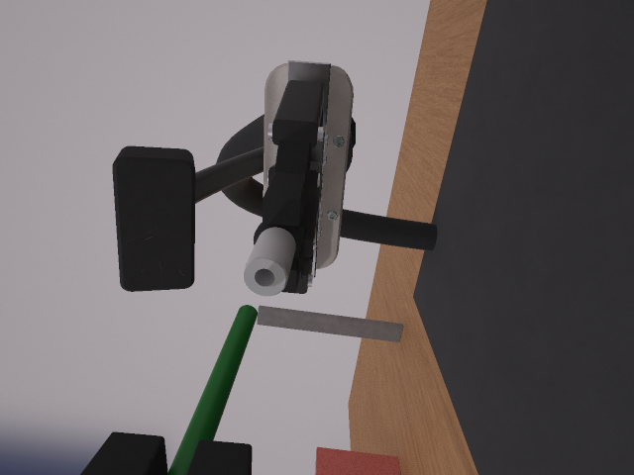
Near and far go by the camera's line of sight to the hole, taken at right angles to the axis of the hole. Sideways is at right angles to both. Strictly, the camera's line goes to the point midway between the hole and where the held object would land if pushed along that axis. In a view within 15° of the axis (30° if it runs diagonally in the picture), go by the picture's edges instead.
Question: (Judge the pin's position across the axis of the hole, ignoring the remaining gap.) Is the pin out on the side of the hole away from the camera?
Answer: Yes
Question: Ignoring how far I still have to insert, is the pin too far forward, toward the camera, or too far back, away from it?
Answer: It's too far back.
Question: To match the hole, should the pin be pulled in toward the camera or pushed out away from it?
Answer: Pulled in
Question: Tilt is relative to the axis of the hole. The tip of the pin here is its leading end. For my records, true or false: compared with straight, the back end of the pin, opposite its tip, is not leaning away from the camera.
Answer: False
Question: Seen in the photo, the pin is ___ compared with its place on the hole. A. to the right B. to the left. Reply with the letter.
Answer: B
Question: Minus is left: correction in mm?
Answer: 1 mm
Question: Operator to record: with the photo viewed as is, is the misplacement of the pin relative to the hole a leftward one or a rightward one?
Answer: Leftward
